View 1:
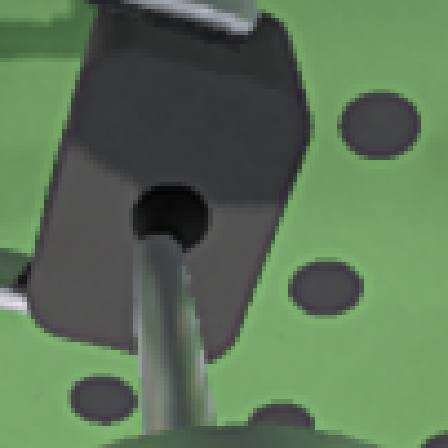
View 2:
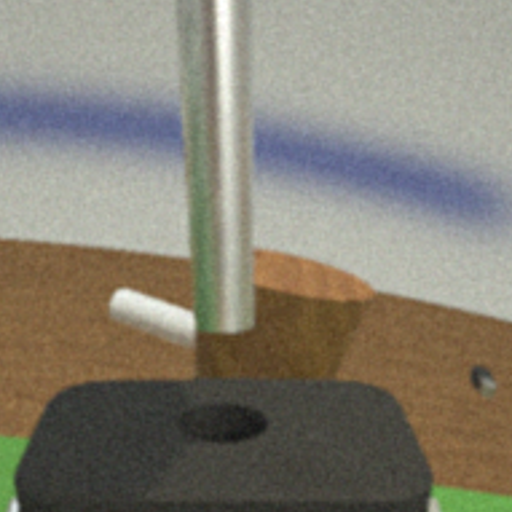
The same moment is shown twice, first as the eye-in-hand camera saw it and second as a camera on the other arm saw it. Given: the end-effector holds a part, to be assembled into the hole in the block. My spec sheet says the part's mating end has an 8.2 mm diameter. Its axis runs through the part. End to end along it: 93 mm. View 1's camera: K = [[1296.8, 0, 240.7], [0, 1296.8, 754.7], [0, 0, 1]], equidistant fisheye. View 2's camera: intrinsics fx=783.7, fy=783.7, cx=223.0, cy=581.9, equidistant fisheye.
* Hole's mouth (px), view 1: [170, 219]
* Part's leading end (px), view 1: [157, 257]
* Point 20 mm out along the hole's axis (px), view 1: [170, 284]
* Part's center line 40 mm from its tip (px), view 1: [179, 422]
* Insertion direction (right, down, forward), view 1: [-0.04, -0.75, 0.66]
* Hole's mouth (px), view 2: [222, 422]
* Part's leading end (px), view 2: [223, 325]
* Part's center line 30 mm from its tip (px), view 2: [215, 50]
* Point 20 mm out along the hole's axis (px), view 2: [222, 257]
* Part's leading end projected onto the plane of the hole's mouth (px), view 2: [223, 428]
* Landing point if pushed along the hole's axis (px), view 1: [158, 216]

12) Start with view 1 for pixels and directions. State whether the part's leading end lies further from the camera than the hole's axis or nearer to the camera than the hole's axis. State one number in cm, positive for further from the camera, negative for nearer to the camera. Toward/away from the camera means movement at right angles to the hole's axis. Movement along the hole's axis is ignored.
-0.03

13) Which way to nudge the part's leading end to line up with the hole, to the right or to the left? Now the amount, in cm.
Right, 0.17 cm
